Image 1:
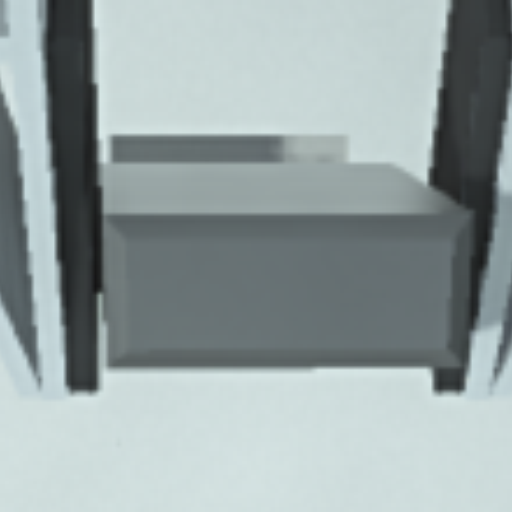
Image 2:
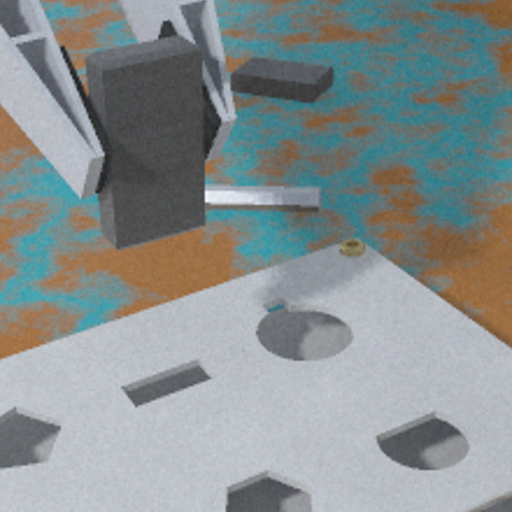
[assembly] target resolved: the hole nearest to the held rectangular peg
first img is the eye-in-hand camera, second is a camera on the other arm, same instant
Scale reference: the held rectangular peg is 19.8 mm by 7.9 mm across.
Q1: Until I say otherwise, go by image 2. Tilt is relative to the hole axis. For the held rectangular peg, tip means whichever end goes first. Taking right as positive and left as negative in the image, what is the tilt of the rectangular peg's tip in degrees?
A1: -2°

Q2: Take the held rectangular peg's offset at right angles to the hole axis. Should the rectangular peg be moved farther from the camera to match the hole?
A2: No

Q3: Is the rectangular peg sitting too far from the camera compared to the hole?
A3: Yes
